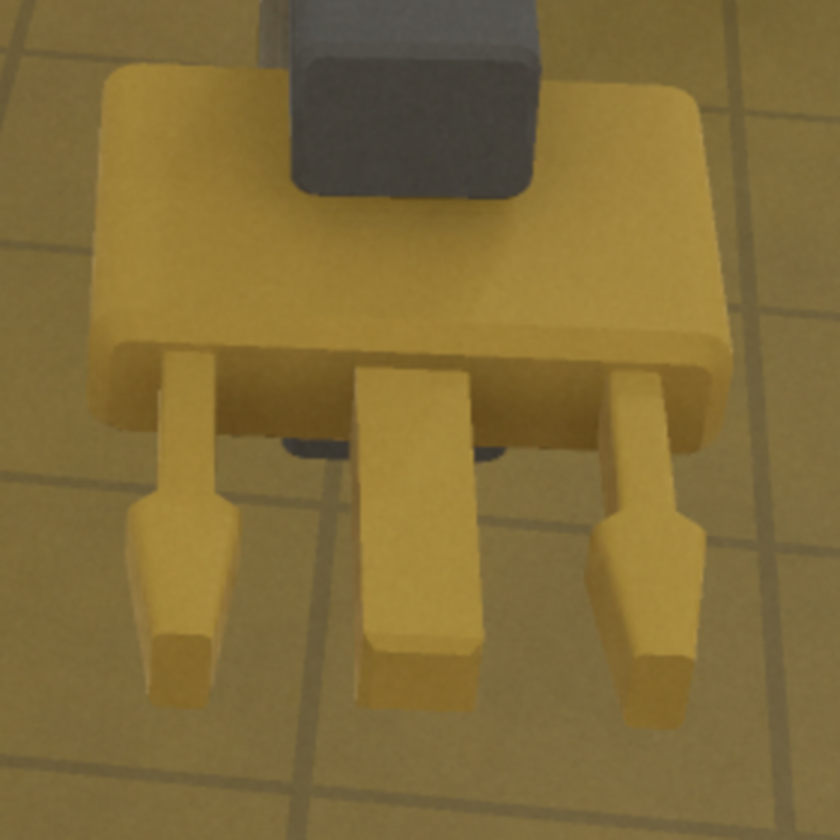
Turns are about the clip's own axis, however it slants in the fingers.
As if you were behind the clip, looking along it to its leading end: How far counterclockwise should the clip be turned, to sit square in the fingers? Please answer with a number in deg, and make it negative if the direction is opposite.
-2
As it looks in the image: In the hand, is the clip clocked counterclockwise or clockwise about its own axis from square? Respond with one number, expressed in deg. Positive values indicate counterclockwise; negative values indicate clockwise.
-2
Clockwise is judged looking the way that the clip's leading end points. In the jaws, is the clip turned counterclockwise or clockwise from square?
counterclockwise
